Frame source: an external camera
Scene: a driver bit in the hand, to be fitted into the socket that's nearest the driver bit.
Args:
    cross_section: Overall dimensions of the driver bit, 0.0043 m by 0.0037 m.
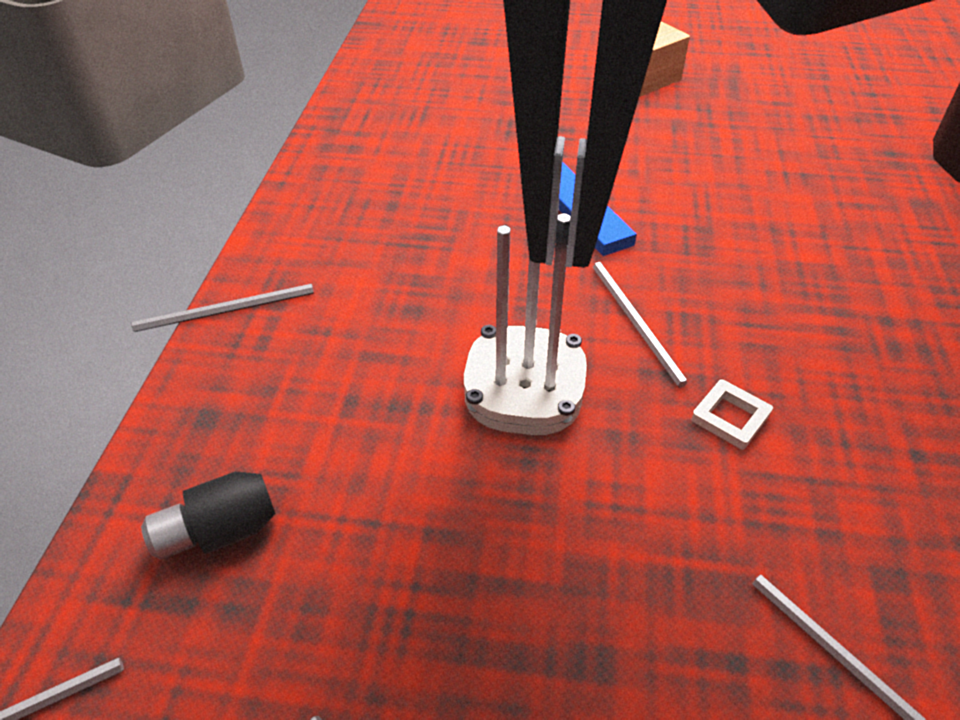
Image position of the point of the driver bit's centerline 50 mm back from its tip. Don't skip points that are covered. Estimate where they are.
(559, 275)
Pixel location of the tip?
(550, 383)
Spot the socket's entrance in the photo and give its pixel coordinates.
(549, 386)
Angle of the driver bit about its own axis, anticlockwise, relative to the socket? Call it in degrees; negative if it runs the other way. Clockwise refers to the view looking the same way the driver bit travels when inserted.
0
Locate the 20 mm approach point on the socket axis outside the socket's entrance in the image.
(553, 346)
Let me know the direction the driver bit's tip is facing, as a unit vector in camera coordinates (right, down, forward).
[0.01, 0.68, 0.74]
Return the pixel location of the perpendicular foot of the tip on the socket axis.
(550, 383)
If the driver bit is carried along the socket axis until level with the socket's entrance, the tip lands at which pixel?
(549, 385)
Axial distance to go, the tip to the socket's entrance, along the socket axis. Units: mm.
1 mm
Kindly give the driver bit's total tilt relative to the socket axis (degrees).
0°
